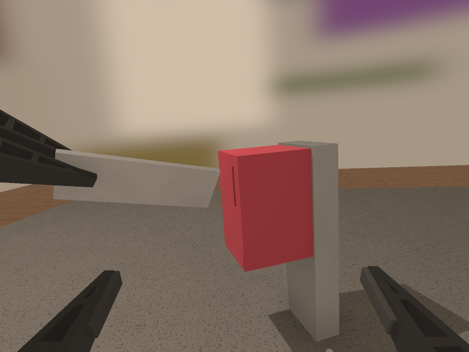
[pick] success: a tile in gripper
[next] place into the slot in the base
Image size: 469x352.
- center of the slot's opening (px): [234, 187]
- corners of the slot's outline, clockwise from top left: [231, 165], [233, 166], [236, 208], [234, 206]
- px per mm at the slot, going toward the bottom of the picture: 1.3
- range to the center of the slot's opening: 22.7 cm
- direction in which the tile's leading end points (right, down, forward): [0.89, 0.10, 0.44]
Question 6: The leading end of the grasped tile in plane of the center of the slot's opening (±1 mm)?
no
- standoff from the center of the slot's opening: 18.2 mm
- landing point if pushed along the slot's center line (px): [237, 185]
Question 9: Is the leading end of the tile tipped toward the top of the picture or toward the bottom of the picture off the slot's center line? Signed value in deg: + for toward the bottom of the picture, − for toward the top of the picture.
+12
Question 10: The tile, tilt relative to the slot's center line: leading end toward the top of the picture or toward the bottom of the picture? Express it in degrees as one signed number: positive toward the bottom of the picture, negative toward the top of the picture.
+12
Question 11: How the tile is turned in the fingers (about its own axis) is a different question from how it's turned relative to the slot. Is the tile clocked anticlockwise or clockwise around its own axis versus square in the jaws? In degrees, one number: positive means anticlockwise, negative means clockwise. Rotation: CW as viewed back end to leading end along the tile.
0
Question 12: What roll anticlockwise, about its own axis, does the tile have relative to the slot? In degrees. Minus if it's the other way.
-24
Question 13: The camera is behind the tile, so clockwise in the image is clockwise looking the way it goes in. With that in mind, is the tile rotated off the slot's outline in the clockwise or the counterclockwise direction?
It's rotated off in the clockwise direction.
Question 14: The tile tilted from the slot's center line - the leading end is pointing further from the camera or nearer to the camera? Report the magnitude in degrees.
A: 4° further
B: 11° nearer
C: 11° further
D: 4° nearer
C
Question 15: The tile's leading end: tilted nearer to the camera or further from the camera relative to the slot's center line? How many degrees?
further, 11°
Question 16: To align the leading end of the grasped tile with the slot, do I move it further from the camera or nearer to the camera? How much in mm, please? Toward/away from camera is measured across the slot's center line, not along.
Hard to tell from this view: probably between 4.0 mm further and 16.0 mm further. A closer look or another angle would help.
